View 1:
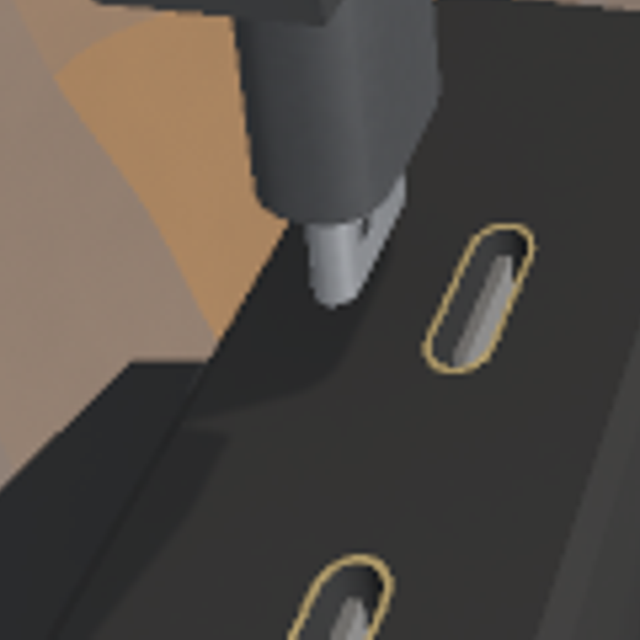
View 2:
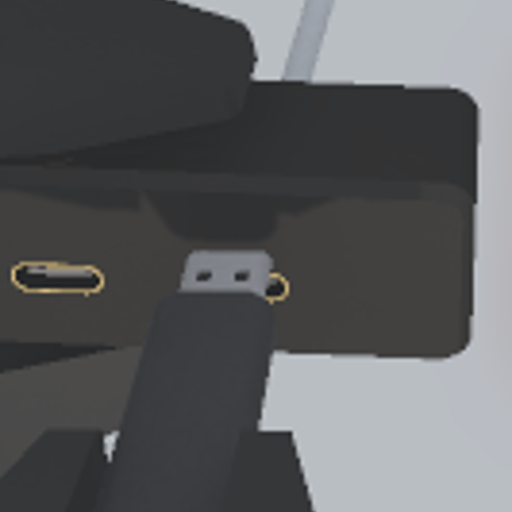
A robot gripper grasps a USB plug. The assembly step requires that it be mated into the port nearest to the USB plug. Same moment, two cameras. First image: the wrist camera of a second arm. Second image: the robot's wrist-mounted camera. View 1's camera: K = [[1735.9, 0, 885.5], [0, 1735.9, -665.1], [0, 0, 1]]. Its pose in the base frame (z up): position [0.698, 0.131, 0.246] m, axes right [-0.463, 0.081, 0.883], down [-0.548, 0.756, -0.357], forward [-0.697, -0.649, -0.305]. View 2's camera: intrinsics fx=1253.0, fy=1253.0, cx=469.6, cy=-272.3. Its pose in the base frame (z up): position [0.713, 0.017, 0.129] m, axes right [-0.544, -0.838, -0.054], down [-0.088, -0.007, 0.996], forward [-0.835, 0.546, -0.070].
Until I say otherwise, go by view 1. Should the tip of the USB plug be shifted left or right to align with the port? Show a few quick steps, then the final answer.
Tip at (361, 244), port at (481, 295)
Gap along the axis ≈ 2.9 mm
Pushed straight in, it lands at (366, 283)
Its miss has a component of 113.7 px left
Scale that way ≈ 19.29 px/mm
Offset = 113.7 / 19.29 = 5.9 mm
Final answer: right
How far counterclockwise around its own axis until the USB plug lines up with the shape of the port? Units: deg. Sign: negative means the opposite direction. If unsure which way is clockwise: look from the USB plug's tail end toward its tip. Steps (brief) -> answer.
Across its tip, its midline runs from (339, 241) to (383, 247)
Matched to the port, that would run from (339, 241) to (382, 247)
So it's rolled about 2° counterclockwise
Final answer: -2
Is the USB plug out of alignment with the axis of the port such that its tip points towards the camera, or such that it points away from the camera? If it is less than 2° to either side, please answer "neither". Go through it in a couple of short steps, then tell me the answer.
Tip at (361, 244)
10 mm back along its center line: (346, 99)
If it were straight, that would be at (341, 101)
The difference has a component of 1.3 px away from the camera
At about 13.62 px/mm, that's 1.3 / 13.62 = 0.1 mm
Its tail end leans asin(0.1 / 10) = 1° that way, so its tip points towards the camera
Final answer: neither
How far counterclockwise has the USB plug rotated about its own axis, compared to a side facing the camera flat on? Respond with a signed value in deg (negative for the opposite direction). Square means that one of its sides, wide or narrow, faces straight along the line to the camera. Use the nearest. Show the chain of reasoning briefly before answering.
Across its tip, its midline runs from (339, 241) to (383, 247)
Square to the camera, that would run from (337, 250) to (384, 238)
So it's rolled about 28° clockwise
Final answer: -28
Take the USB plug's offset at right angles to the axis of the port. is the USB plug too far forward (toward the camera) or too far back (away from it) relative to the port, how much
too far back, 2.8 mm
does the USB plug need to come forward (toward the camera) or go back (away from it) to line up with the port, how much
forward, 2.8 mm
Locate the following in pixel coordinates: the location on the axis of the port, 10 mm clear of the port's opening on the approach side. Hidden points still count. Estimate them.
(466, 154)
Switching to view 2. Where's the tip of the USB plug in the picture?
(230, 258)
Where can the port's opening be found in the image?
(242, 285)
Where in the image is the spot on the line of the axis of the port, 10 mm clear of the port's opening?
(222, 368)
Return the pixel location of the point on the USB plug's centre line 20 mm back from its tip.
(186, 444)
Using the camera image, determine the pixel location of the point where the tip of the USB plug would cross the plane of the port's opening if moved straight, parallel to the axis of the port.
(236, 236)
